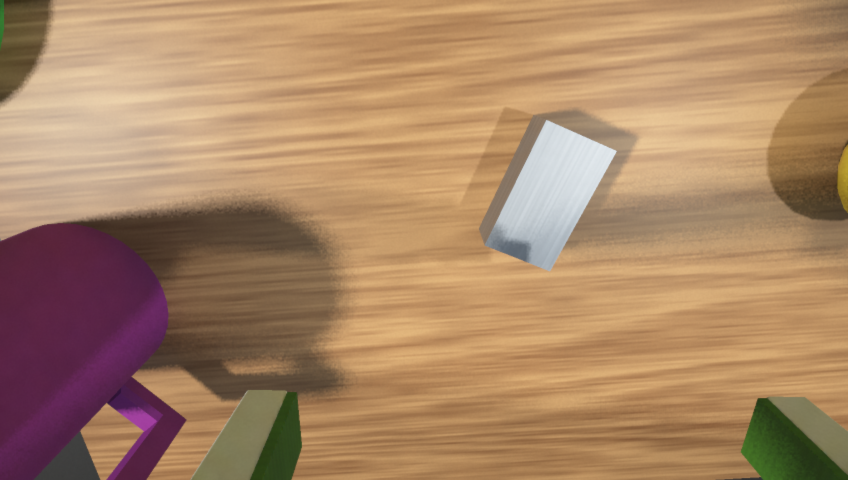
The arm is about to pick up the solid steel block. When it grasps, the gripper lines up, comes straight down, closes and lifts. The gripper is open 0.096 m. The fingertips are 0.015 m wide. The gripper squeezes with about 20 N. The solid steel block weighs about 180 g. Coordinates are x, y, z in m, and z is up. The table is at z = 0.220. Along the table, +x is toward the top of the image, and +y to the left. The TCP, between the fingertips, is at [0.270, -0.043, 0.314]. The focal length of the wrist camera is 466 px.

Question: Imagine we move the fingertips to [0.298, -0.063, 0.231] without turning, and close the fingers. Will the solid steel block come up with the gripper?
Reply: Yes.

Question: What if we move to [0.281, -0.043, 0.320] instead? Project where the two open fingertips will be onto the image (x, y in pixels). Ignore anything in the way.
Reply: [287, 394] and [780, 400]

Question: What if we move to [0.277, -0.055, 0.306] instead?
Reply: [361, 367] and [784, 372]
